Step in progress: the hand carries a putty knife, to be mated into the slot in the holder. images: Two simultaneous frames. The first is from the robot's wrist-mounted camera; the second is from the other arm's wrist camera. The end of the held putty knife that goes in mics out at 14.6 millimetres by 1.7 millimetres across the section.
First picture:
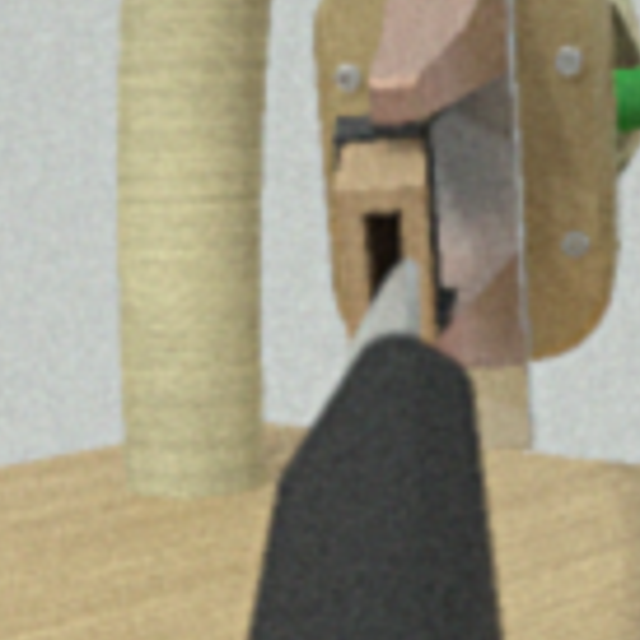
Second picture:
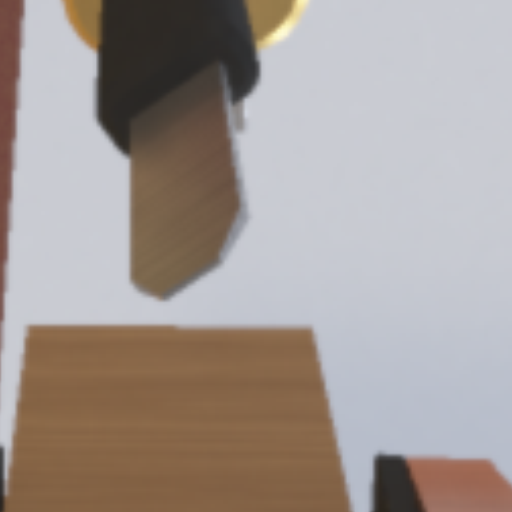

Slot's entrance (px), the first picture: (386, 275)
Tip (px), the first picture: (381, 296)
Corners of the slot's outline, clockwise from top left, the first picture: (362, 212), (400, 209), (410, 337), (372, 340)
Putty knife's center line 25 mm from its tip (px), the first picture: (379, 344)
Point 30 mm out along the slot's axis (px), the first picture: (384, 327)
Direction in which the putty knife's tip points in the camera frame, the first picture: [0.06, -0.37, 0.93]
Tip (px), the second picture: (191, 279)
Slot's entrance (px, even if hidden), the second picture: (168, 386)
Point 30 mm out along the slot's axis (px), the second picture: (163, 258)
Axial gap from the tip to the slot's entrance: 24.7 mm
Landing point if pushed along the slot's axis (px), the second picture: (199, 388)
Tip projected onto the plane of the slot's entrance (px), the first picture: (383, 255)

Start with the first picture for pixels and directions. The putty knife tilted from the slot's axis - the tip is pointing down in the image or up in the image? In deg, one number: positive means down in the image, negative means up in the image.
0

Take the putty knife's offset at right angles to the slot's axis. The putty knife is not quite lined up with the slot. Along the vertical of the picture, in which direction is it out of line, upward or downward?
Upward

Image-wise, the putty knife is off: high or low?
High

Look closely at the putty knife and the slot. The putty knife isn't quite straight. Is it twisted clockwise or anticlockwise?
clockwise

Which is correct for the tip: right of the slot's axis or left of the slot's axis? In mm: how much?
0.4 mm left

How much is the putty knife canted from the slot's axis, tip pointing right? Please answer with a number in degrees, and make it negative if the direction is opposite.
0

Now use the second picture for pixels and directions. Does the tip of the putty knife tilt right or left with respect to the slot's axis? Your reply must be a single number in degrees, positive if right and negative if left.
0
